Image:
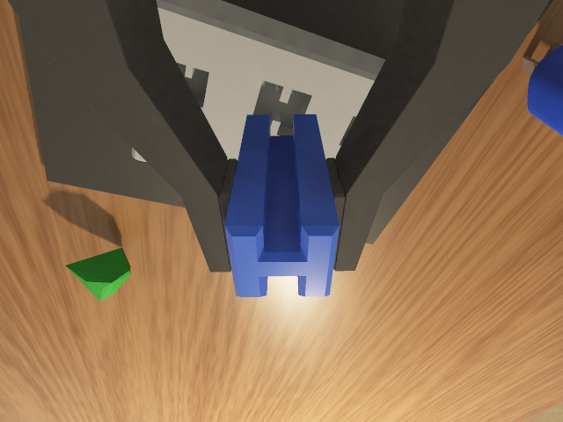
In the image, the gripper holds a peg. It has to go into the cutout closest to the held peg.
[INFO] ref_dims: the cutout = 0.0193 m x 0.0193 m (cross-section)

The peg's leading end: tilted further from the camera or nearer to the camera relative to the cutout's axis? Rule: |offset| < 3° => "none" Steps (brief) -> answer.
If it were straight, the peg would be seen about 30° from end-on
It's seen about 28° from end-on
Its tail end leans 30 - 28 = 2° nearer to the camera, so its leading end points further from the camera
So: none
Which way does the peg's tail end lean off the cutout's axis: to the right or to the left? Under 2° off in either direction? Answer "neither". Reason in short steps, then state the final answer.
Leading end at x=281, y=143
30 mm back along its center line: x=282, y=217
If it were straight, that would be at x=290, y=221
The difference has a component of 7.9 px to the left
At about 5.17 px/mm, that's 7.9 / 5.17 = 1.5 mm
Its tail end leans asin(1.5 / 30) = 3° that way, so its leading end points to the right
So: Left
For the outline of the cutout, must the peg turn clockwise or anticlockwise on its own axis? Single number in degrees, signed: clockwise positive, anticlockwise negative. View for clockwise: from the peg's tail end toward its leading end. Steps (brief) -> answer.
Across its leading end, its midline runs from x=253, y=143 to x=309, y=143
Matched to the cutout, that would run from x=254, y=135 to x=307, y=151
So it's rolled about 19° anticlockwise
So: 19
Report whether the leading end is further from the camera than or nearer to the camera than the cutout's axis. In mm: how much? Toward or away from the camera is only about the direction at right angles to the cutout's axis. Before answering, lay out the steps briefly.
Leading end at x=281, y=143, cutout at x=279, y=112
Gap along the axis ≈ 43.0 mm
Pushed straight in, it lands at x=274, y=83
Its miss has a component of 28.9 px nearer to the camera
Scale that way ≈ 2.61 px/mm
Offset = 28.9 / 2.61 = 11.1 mm
So: 11.1 mm nearer
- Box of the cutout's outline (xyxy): [249, 81, 311, 138]
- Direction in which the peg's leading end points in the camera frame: [0.00, -0.64, 0.77]
